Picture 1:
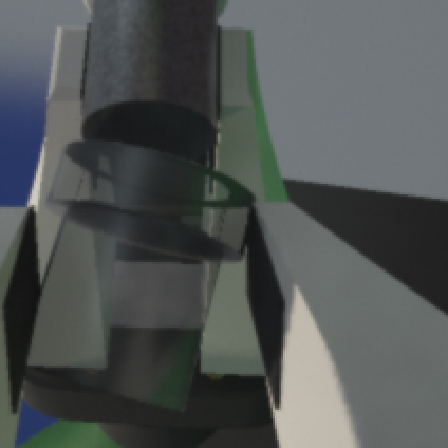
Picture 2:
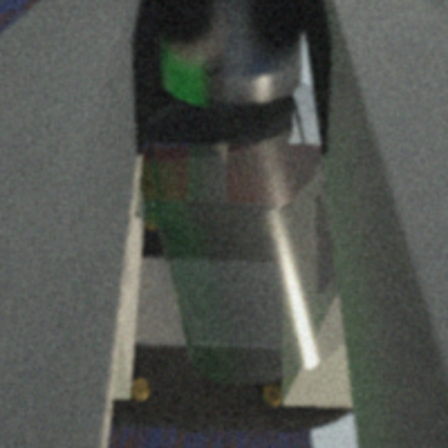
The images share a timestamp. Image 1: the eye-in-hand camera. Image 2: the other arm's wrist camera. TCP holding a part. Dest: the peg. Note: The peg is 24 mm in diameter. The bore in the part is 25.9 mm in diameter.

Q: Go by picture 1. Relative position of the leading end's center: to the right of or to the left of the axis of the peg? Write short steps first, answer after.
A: Leading end at (158, 176), peg at (148, 135)
Gap along the axis ≈ 6.2 mm
Pushed straight on, it lands at (159, 145)
Its miss has a component of 11.4 px to the right
Scale that way ≈ 5.61 px/mm
Offset = 11.4 / 5.61 = 2.0 mm
Answer: Right

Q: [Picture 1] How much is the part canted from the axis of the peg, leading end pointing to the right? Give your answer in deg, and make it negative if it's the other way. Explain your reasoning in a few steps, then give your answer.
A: Leading end at (158, 176)
30 mm back along its center line: (112, 344)
If it were straight, that would be at (151, 344)
The difference has a component of 40.4 px to the left
At about 6.1 px/mm, that's 40.4 / 6.1 = 6.6 mm
Its tail end leans asin(6.6 / 30) = 13° that way, so its leading end points to the right
Answer: 13

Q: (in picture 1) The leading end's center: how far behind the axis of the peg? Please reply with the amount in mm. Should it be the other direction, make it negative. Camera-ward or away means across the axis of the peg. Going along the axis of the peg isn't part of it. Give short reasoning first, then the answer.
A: Leading end at (158, 176), peg at (148, 135)
Gap along the axis ≈ 6.2 mm
Pushed straight on, it lands at (159, 145)
Its miss has a component of 9.3 px away from the viewer
Scale that way ≈ 2.71 px/mm
Offset = 9.3 / 2.71 = 3.4 mm
Answer: 3.4

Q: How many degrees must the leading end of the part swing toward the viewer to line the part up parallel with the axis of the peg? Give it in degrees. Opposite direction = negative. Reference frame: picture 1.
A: -13

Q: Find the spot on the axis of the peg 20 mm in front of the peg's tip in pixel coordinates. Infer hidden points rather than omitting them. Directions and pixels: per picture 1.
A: (143, 241)

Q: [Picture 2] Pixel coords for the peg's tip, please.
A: (232, 73)

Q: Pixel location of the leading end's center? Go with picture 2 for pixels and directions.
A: (220, 117)

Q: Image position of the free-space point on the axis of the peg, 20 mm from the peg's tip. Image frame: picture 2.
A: (232, 178)

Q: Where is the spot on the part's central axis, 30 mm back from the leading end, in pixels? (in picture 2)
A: (261, 289)

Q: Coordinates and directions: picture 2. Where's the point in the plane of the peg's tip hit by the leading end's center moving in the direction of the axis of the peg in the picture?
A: (220, 83)

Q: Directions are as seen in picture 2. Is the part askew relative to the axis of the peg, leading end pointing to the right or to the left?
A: Left
